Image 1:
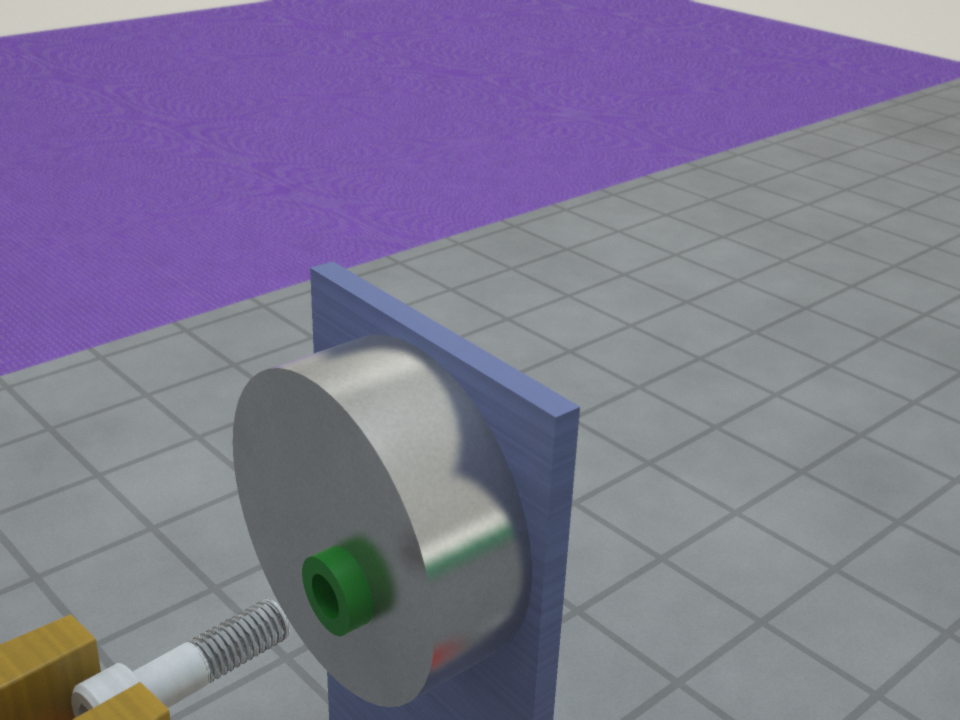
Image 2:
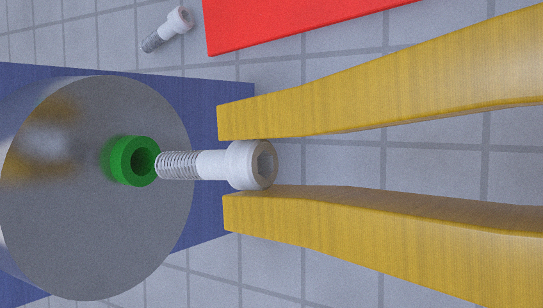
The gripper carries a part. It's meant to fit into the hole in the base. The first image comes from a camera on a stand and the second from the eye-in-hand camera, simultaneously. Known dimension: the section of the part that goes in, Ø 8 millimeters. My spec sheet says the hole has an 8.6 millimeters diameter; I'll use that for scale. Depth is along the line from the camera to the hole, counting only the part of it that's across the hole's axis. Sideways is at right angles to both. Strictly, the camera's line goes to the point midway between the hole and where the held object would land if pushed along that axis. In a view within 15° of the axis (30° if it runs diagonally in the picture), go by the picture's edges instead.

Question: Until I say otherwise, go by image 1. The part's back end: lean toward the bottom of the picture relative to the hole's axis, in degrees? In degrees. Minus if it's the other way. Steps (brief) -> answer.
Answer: Tip at [276, 618]
20 mm back along its center line: [175, 675]
If it were straight, that would be at [169, 669]
The difference has a component of 7.9 px toward the bottom of the picture
At about 6.27 px/mm, that's 7.9 / 6.27 = 1.3 mm
Its back end leans asin(1.3 / 20) = 4° that way, so its tip points toward the top of the picture
So: 4
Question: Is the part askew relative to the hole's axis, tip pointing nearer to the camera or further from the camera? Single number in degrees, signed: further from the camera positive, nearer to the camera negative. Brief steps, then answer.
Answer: If it were straight, the part would be seen about 69° from end-on
It's seen about 64° from end-on
Its back end leans 69 - 64 = 5° nearer to the camera, so its tip points further from the camera
So: 5
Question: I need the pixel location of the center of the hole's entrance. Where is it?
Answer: [325, 596]
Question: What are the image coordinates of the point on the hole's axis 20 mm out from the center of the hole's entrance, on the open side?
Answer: [223, 645]
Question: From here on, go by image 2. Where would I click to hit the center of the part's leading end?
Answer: [164, 165]
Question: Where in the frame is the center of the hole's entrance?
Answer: [142, 161]
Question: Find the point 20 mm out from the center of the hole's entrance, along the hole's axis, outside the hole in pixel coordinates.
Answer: [191, 168]
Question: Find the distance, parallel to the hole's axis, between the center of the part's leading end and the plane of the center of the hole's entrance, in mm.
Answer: 9.8 mm
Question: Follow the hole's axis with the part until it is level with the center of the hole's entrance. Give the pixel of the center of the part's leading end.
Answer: [141, 162]
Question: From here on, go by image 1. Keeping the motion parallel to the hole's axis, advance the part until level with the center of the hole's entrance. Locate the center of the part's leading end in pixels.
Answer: [324, 595]
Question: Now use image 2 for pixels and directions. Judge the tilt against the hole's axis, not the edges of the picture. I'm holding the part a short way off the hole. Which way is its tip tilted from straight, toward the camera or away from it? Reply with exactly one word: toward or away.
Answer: away
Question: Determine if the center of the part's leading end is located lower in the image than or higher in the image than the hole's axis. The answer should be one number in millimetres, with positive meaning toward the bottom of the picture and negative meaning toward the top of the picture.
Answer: 0.3
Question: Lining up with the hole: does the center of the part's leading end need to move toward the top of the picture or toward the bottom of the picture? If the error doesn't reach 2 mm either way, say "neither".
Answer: neither
